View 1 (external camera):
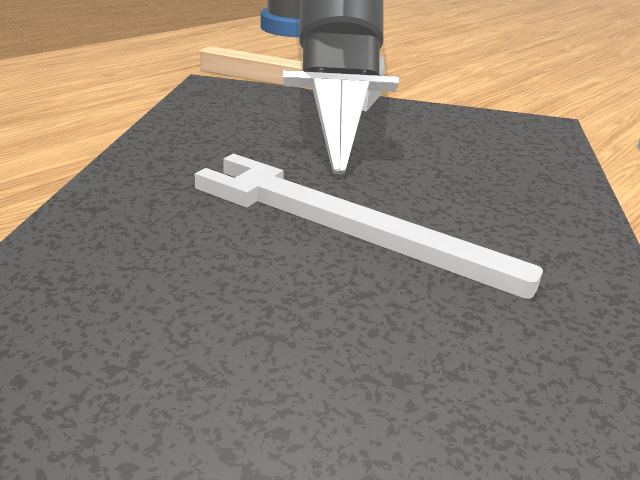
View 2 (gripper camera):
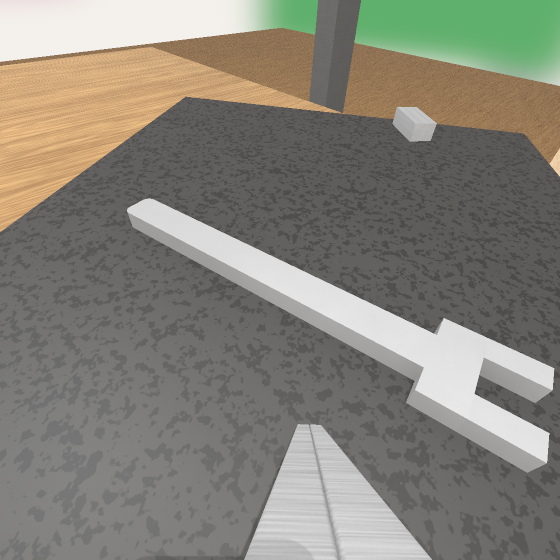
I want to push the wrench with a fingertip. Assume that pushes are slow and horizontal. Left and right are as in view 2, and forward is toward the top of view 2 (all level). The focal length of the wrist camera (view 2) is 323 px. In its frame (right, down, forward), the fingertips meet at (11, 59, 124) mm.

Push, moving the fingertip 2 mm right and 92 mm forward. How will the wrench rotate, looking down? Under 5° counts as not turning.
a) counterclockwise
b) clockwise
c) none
c

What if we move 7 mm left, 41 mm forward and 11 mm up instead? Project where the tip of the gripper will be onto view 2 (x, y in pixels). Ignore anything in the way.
(288, 329)

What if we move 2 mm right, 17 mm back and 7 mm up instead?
(318, 478)

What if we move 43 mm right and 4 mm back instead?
(422, 445)

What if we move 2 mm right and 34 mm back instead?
(321, 550)
